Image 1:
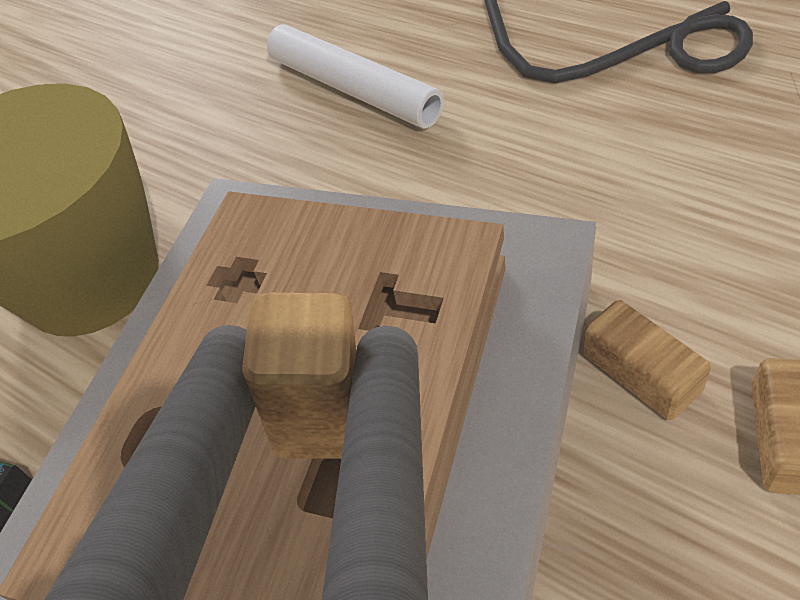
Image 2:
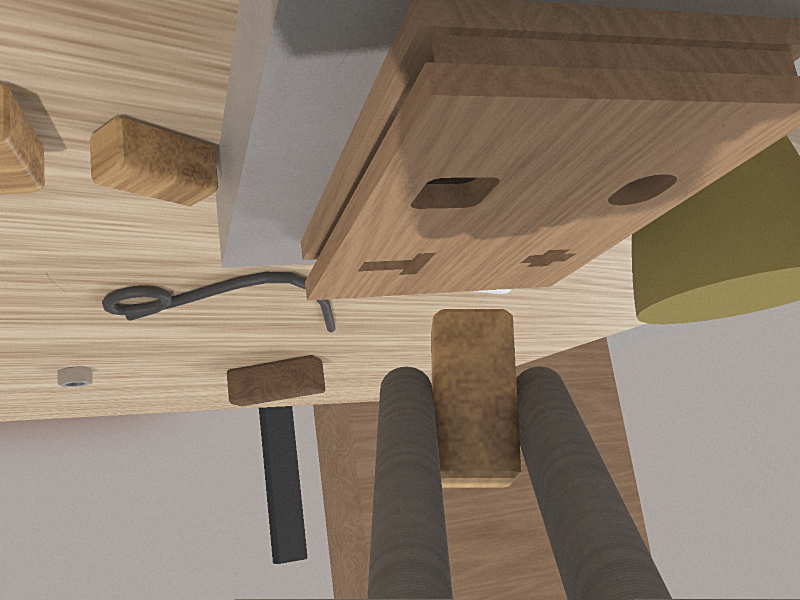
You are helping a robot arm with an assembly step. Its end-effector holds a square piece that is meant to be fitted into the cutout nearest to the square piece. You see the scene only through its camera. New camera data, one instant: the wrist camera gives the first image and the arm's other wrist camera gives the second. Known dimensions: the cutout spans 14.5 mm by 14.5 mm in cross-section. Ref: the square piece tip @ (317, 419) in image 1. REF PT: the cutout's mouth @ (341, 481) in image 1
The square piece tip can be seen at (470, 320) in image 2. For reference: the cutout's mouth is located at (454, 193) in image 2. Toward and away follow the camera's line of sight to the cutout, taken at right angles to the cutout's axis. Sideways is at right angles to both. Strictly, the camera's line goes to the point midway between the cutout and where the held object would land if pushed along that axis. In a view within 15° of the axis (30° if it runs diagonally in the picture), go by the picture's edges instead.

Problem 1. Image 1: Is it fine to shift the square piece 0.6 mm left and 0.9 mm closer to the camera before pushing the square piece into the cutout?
Not yet. That move goes the wrong way. Tilt the square piece's back end 4 deg left and 9 deg farther from the camera, pivoting on its leading end. Roll it 16 deg clockwise, as seen from its back end. Shift the square piece 0.6 mm left and 0.9 mm farther from the camera. Then push it straight in.
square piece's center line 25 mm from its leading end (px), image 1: (300, 346)
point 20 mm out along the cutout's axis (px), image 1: (318, 430)
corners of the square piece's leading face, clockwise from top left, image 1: (283, 386), (355, 386), (352, 455), (277, 454)
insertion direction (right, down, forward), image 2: [-0.14, -0.96, 0.25]
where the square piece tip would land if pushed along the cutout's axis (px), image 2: (449, 193)
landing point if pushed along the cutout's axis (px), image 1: (345, 484)
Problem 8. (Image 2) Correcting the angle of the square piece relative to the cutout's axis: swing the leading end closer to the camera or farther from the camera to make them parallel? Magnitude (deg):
closer, 7 deg
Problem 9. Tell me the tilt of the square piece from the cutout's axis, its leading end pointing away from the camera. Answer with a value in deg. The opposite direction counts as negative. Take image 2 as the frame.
+7
